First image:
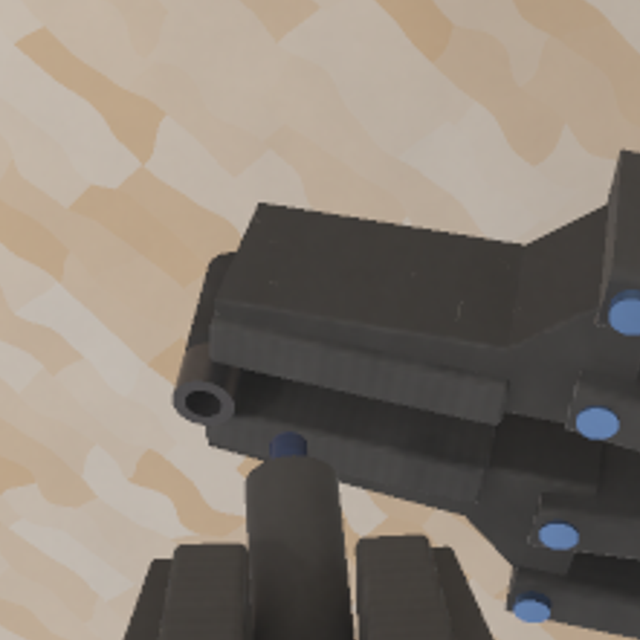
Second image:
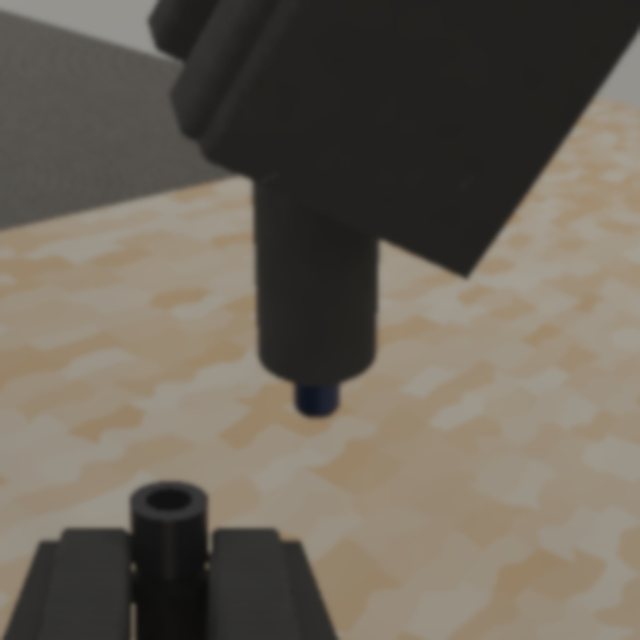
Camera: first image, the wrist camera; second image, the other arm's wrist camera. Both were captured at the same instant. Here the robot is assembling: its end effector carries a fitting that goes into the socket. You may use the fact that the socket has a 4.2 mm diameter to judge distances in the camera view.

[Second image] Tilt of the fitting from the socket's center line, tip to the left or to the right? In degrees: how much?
Right, 2 degrees
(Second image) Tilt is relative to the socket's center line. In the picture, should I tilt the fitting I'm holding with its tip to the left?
Yes
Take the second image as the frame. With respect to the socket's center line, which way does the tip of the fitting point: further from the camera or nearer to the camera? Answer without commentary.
Further
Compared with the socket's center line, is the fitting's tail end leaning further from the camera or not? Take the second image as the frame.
No
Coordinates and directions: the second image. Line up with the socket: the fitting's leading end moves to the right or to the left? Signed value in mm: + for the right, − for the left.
-12
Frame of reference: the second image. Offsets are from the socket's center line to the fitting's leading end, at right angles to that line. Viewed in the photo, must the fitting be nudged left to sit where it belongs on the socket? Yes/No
Yes
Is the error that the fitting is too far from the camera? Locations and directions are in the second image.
No
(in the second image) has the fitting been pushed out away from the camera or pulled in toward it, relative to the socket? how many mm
pulled in toward the camera, 10 mm
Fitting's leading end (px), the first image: (288, 442)
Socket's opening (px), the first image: (203, 403)
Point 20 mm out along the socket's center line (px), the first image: (168, 544)
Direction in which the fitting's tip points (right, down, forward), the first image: [-0.05, -0.67, 0.74]
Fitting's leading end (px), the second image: (316, 406)
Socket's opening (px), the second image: (169, 499)
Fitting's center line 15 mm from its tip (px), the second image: (316, 233)
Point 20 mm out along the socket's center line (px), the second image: (164, 286)
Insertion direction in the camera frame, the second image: [0.02, 0.94, 0.34]
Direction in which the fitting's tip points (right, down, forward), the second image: [0.06, 0.85, 0.52]
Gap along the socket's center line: 14 mm
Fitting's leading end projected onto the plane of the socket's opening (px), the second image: (310, 561)
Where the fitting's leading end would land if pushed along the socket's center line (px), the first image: (305, 343)
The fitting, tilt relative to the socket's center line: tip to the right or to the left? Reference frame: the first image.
Left
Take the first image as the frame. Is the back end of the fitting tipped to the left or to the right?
right
